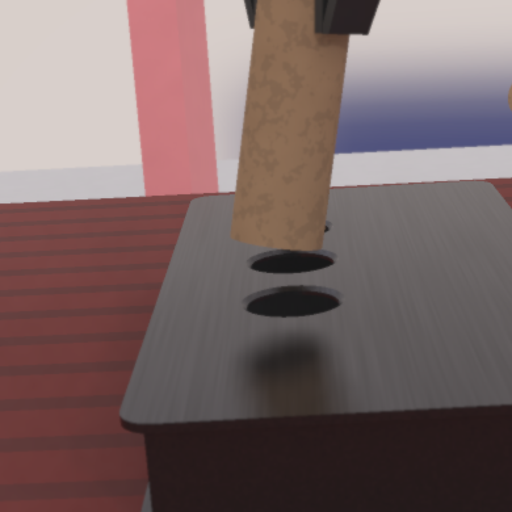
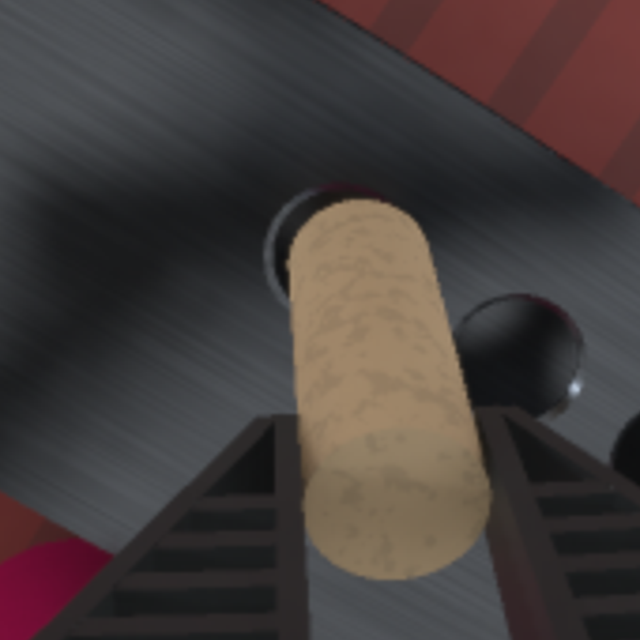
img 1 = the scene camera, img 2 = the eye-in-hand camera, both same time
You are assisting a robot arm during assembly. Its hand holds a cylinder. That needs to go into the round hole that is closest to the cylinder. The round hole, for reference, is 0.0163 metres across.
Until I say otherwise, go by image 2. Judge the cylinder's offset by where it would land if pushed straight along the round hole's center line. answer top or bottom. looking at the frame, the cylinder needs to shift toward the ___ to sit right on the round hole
bottom

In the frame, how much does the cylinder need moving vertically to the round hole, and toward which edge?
1.6 mm, toward the bottom edge

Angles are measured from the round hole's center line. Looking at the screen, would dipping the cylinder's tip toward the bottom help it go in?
Yes

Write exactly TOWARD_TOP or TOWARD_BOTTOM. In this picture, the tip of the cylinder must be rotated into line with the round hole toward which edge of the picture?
TOWARD_BOTTOM

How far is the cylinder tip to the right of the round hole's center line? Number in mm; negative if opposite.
+1.7

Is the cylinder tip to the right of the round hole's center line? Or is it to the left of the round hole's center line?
Right

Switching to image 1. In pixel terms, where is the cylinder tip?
[276, 242]

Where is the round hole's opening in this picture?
[292, 300]

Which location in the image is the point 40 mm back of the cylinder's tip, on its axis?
[305, 6]

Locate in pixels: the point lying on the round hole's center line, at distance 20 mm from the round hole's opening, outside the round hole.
[286, 188]

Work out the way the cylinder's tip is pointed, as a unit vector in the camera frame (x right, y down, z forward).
[-0.12, 0.98, 0.18]

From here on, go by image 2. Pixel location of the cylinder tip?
[359, 264]

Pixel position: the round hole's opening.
[339, 257]

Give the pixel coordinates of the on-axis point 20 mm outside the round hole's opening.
[348, 300]

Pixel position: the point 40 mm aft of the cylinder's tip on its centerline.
[391, 465]

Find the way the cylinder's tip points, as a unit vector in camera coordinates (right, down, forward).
[-0.03, -0.49, 0.87]

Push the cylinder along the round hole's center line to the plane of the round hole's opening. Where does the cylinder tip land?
[354, 244]

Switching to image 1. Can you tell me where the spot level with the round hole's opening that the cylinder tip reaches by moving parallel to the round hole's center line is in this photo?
[279, 300]

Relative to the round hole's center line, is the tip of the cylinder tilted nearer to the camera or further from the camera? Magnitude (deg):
Nearer, 7 degrees

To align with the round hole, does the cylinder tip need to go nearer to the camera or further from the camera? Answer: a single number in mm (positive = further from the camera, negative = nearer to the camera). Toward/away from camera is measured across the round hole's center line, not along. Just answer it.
-0.7
